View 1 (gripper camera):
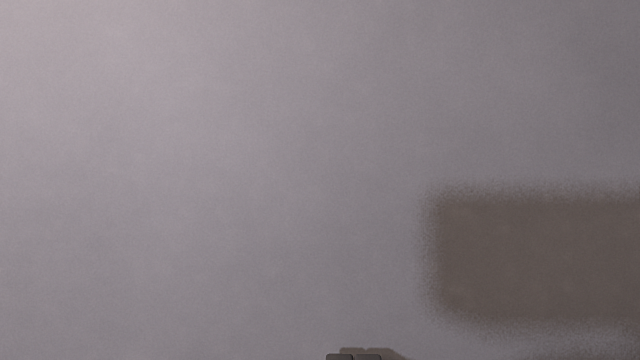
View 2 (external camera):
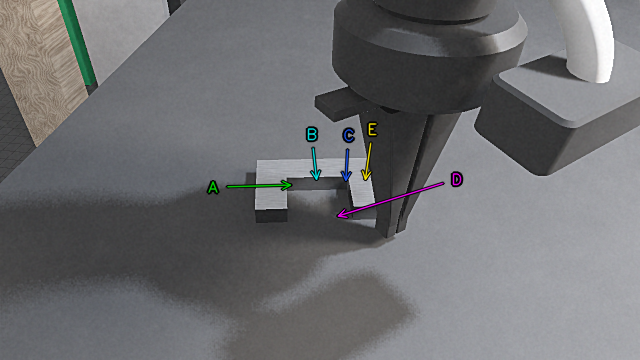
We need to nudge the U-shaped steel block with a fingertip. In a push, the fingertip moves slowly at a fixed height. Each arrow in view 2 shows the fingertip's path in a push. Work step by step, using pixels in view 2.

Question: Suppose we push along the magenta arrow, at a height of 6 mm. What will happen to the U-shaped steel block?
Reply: Center of mass: (317, 184)
Path: (443, 183) to (338, 215)
Looking along the push, its line passes 34 mm left of the center of mass.
Pushing on the left turns it clockwise.
Answer: It slides, and turns clockwise by about 35° (seen from above).
